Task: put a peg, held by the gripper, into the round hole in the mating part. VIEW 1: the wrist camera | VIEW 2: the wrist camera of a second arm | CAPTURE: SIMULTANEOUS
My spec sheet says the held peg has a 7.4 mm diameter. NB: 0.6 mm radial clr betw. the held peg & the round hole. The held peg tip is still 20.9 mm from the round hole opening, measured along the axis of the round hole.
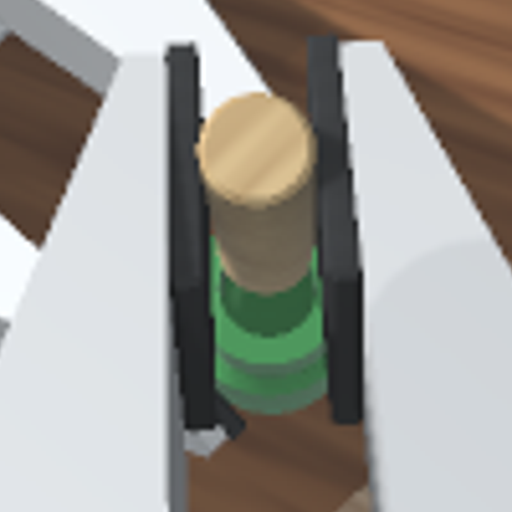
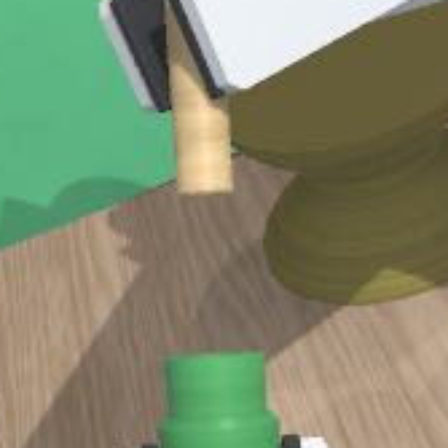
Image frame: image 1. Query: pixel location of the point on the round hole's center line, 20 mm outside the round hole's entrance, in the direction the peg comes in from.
(265, 242)
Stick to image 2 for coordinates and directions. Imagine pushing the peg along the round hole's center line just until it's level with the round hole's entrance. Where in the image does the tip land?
(216, 354)
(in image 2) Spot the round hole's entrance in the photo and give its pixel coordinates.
(213, 354)
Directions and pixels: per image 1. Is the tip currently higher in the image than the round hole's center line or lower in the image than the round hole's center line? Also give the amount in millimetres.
Lower, 0.6 mm
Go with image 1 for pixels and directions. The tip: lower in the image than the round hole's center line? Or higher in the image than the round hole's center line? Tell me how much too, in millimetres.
Lower, 0.6 mm
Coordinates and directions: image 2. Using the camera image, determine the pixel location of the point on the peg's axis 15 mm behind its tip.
(197, 80)
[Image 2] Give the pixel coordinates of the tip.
(205, 196)
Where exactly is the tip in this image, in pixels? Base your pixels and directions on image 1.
(265, 247)
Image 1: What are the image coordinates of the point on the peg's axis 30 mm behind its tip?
(257, 156)
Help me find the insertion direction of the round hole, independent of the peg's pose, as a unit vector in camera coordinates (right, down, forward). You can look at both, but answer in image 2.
[0.07, 0.99, 0.09]
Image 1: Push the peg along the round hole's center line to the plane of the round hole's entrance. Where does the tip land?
(268, 294)
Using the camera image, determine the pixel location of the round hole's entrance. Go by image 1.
(267, 287)
